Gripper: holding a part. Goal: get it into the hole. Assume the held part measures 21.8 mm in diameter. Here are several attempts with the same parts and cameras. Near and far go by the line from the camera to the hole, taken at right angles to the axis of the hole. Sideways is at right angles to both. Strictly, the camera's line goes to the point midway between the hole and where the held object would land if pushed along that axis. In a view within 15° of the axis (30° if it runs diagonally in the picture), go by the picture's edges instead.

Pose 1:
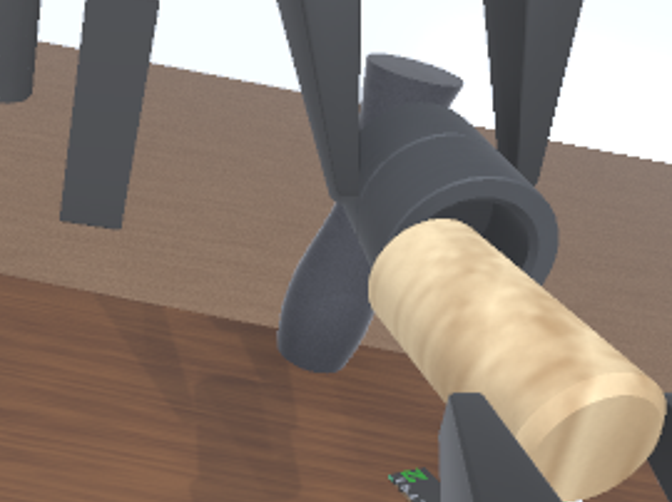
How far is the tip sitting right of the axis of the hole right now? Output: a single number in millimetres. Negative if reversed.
-7.7

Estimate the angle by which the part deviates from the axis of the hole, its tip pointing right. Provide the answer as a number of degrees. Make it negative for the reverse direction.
-8
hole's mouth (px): [468, 261]

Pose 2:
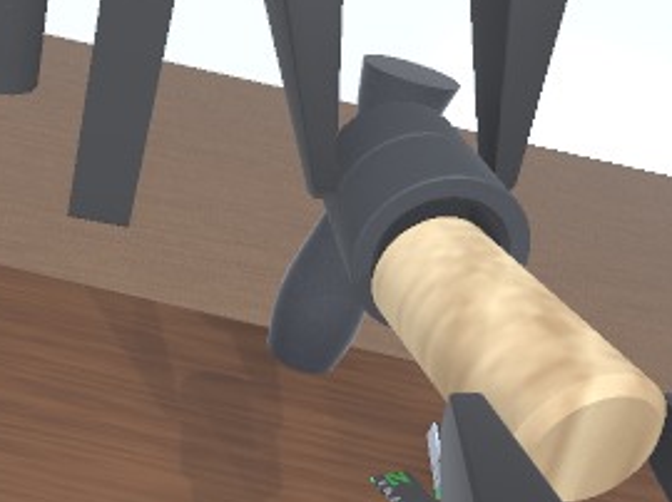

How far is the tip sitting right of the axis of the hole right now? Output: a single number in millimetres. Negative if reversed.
-2.7

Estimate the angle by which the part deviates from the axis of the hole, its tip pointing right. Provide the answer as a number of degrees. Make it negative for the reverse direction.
-8
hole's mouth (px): [439, 261]

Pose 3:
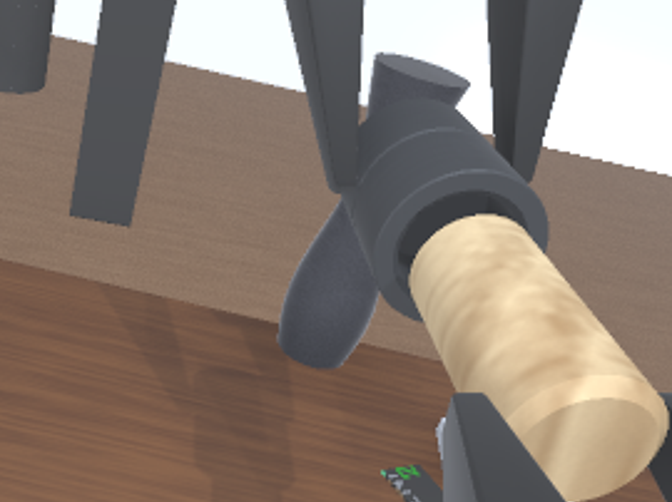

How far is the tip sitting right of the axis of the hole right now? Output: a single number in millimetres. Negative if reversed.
0.0

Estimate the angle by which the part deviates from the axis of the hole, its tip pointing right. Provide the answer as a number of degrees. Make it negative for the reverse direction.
0

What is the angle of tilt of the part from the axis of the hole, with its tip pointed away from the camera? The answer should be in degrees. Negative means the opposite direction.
0
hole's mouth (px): [460, 253]

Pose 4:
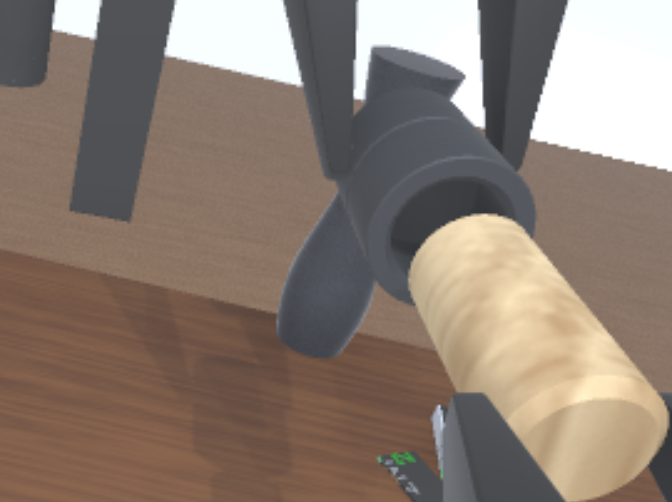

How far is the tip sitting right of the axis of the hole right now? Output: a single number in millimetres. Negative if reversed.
0.0

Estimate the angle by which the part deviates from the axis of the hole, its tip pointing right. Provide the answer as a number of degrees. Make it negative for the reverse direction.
0

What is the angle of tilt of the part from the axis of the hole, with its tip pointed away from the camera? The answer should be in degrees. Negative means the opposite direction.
0
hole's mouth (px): [450, 237]

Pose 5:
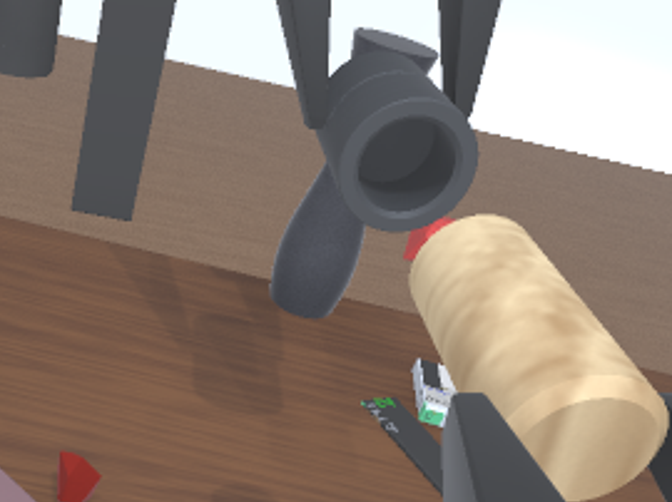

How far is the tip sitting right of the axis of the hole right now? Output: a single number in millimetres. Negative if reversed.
0.0

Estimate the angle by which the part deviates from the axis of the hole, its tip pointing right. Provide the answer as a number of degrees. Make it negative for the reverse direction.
0

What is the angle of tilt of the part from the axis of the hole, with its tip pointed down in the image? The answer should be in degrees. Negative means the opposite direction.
0
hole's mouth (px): [407, 169]

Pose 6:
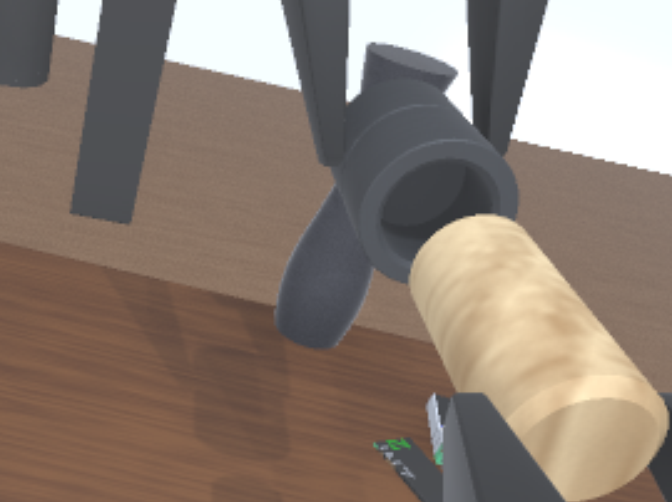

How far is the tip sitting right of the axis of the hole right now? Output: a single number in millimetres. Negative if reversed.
0.0

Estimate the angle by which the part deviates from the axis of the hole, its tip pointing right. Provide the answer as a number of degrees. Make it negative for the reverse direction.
0

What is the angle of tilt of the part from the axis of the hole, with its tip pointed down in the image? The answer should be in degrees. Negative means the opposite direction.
0
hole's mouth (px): [437, 217]

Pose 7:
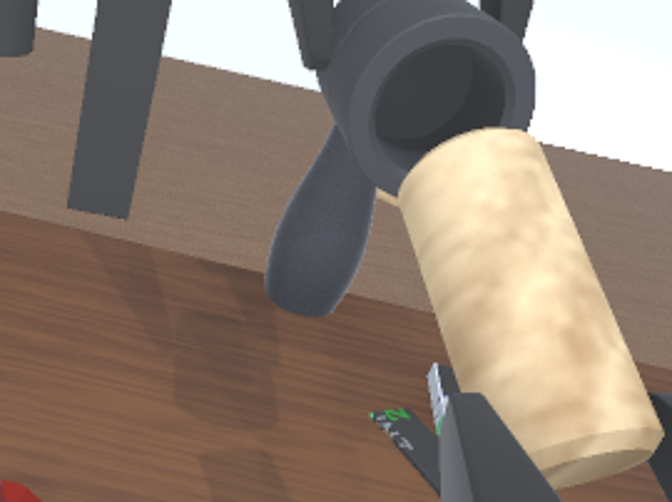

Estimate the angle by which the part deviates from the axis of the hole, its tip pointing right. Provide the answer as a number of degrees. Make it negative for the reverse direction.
-9

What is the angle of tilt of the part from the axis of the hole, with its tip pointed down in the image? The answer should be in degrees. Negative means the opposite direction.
-30
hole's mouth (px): [441, 115]

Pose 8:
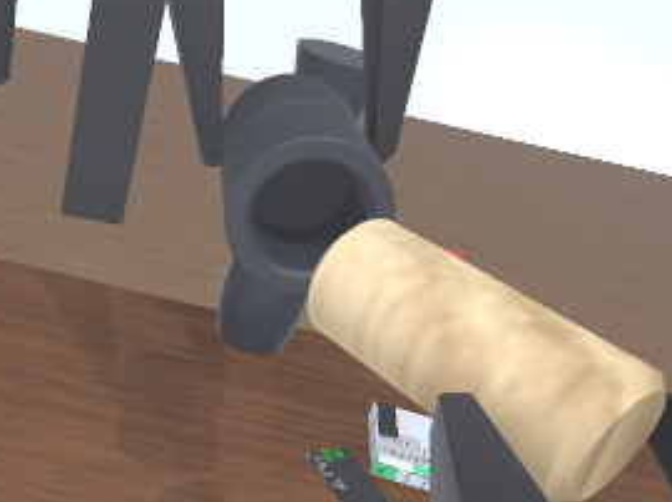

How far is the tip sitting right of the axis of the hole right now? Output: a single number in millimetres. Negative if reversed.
3.8

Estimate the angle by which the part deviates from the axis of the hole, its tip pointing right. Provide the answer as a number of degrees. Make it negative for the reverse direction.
-29

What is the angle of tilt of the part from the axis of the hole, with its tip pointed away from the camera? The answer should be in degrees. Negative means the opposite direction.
-17
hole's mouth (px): [309, 221]
